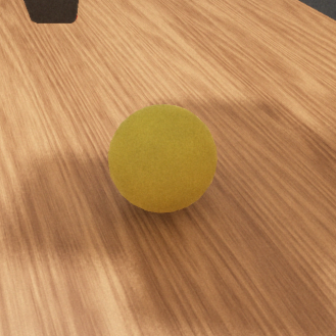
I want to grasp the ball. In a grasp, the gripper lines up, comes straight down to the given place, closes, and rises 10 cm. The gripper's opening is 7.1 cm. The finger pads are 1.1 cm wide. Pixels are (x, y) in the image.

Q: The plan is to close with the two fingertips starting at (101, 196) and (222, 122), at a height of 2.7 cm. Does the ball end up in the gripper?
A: Yes
